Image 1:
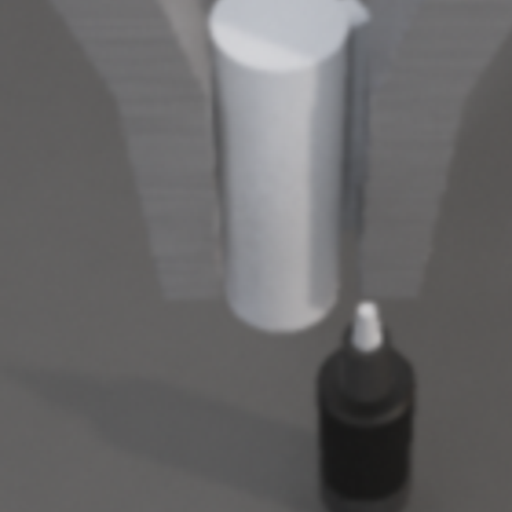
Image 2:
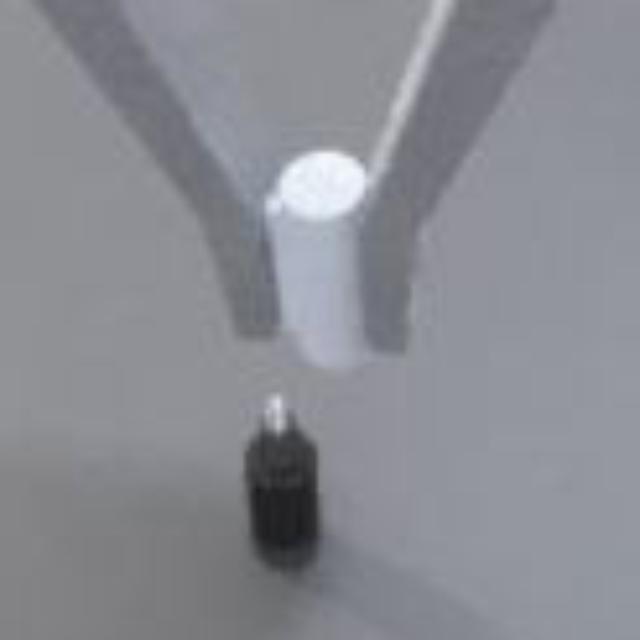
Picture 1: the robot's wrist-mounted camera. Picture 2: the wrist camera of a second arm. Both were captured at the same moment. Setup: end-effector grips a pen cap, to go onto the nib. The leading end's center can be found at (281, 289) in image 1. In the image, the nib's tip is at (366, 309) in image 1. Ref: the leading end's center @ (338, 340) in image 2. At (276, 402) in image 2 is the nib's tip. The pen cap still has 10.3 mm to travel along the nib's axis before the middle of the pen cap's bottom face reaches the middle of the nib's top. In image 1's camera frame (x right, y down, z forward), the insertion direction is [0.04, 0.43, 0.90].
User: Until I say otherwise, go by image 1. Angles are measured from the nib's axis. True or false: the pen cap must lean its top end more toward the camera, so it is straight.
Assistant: True
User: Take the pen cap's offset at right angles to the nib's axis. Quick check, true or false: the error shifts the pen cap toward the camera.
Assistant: True
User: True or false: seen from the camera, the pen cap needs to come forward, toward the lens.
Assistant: False
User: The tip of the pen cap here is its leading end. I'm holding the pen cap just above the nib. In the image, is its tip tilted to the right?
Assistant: No
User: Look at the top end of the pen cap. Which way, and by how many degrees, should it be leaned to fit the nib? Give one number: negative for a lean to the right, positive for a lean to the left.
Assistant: +2°
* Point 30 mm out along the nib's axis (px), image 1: (369, 105)
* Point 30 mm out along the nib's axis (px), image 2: (266, 266)
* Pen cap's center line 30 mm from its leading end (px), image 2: (324, 199)
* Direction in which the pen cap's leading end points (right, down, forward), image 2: [0.09, 0.57, 0.82]
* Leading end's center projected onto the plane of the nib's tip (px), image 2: (338, 383)
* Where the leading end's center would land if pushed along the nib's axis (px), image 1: (286, 349)
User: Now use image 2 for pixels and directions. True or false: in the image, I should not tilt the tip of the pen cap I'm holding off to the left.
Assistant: False
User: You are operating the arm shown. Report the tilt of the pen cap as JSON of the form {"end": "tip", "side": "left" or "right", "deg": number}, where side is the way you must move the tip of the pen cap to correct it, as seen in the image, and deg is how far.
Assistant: {"end": "tip", "side": "left", "deg": 3}
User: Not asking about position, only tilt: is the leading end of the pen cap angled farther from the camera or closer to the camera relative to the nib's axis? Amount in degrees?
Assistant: Farther, 2°
